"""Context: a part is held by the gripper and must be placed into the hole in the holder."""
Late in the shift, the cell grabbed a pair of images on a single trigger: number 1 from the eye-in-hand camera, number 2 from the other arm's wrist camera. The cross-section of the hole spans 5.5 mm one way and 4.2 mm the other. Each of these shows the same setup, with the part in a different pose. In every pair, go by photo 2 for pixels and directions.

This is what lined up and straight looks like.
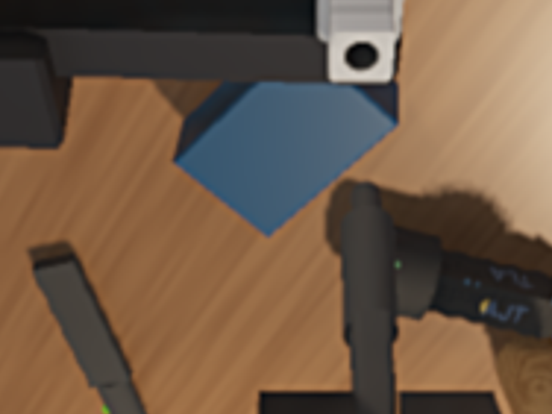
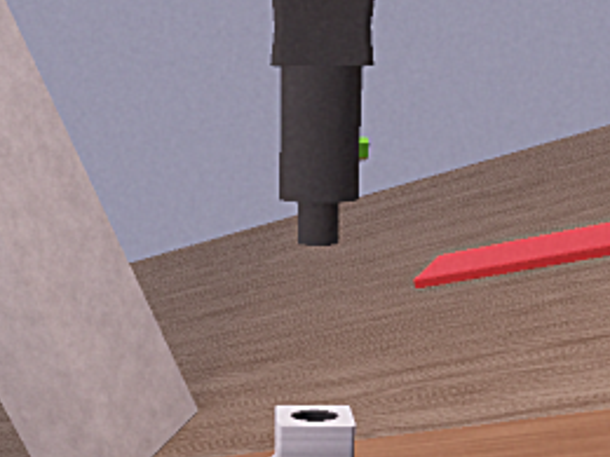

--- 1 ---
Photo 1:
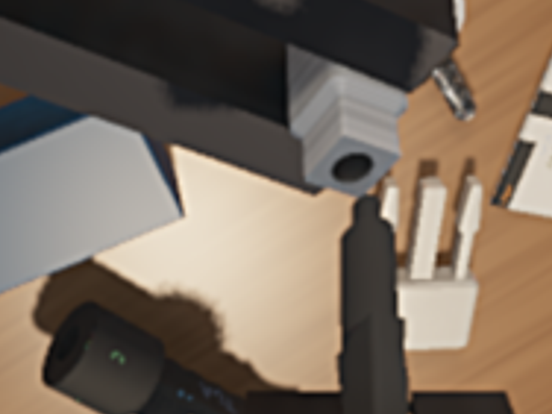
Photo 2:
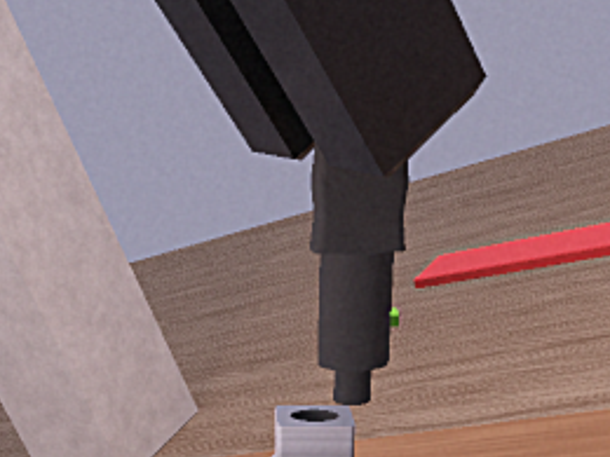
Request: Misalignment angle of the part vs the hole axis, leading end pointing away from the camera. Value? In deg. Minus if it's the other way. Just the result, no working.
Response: 3
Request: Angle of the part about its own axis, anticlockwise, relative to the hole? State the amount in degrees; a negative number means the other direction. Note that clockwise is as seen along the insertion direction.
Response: 8
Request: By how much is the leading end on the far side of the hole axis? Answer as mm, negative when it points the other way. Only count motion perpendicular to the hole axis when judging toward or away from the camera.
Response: 5.5
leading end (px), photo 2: (351, 401)
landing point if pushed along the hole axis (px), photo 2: (351, 402)
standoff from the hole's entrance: 0.2 mm

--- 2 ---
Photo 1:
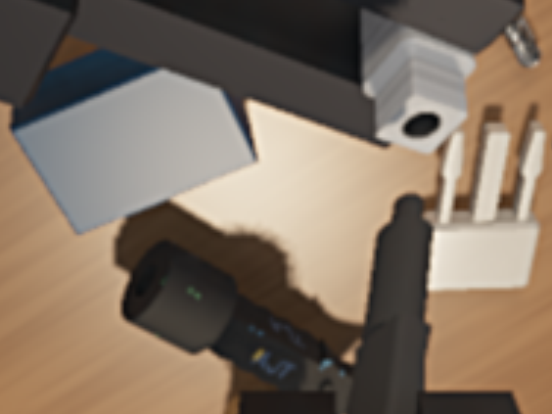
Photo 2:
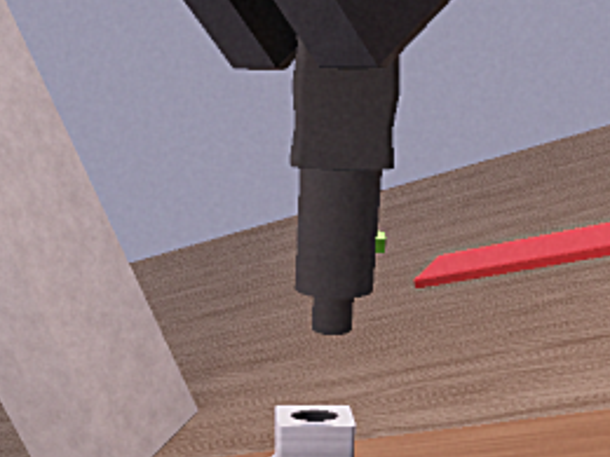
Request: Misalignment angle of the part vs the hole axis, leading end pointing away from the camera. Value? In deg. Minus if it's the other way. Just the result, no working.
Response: 9
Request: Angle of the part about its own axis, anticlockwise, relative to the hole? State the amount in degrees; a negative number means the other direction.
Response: 1
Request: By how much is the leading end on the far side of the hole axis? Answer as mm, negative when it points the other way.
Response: -1.3
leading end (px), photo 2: (331, 329)
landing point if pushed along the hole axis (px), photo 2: (329, 419)
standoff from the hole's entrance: 11.2 mm

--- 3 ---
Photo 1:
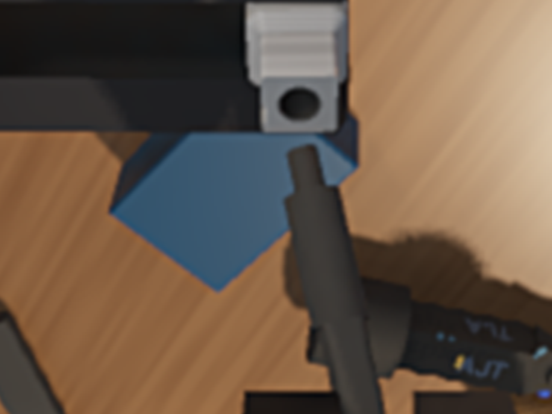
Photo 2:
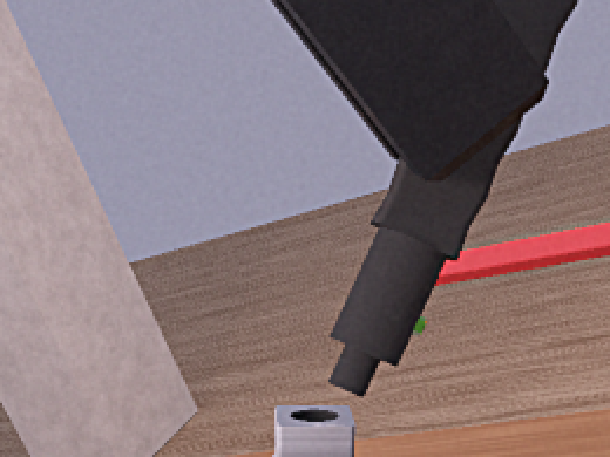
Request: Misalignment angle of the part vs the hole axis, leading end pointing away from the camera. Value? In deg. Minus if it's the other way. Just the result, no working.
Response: -14
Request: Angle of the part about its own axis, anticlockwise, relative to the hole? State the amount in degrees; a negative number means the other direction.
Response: 0
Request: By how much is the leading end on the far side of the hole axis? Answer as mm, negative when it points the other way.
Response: 0.5
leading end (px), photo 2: (345, 389)
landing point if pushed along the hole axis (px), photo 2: (345, 414)
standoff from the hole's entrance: 3.2 mm
